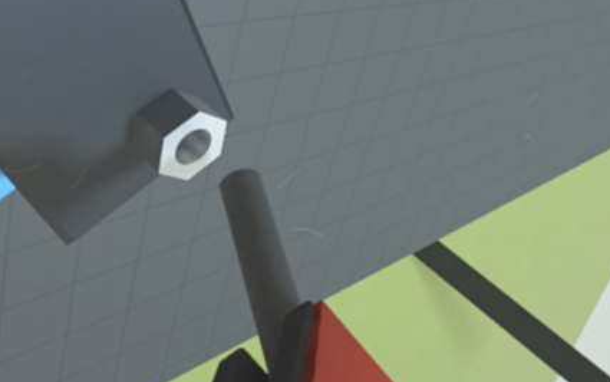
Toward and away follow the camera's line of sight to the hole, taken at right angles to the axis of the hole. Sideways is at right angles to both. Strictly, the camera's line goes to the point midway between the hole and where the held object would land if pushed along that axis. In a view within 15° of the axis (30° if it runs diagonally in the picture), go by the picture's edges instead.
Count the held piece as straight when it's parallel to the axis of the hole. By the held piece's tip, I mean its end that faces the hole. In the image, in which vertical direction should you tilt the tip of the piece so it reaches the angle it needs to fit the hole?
Down
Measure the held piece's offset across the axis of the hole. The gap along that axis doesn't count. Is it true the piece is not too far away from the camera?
No
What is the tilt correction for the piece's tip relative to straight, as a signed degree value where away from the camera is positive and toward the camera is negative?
-10°
